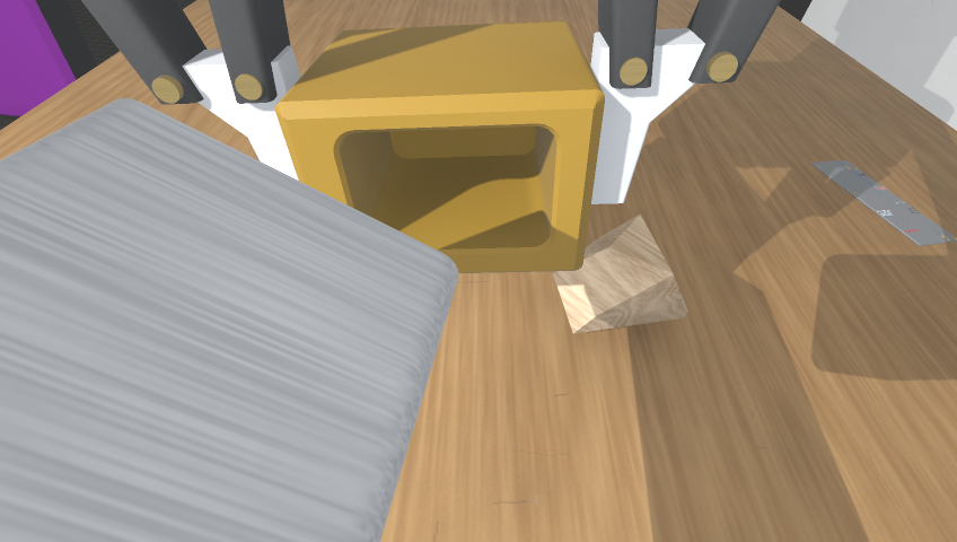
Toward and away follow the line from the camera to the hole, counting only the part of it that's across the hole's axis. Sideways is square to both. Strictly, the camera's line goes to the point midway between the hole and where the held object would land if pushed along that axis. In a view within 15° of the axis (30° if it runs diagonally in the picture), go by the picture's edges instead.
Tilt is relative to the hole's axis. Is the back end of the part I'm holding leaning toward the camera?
No.

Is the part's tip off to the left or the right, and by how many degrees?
The right, 8°

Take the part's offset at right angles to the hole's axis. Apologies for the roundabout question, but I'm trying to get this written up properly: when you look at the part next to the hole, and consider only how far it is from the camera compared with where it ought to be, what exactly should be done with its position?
Move it farther from the camera

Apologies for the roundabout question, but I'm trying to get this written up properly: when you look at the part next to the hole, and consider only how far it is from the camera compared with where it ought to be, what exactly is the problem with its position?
It's too close to the camera

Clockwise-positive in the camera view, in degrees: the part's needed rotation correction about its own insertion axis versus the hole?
-30°

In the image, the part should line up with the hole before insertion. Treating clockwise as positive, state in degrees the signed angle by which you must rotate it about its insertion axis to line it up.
-30°

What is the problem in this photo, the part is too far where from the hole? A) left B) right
A

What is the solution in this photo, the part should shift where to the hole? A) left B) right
B

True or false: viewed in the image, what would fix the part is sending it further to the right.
True
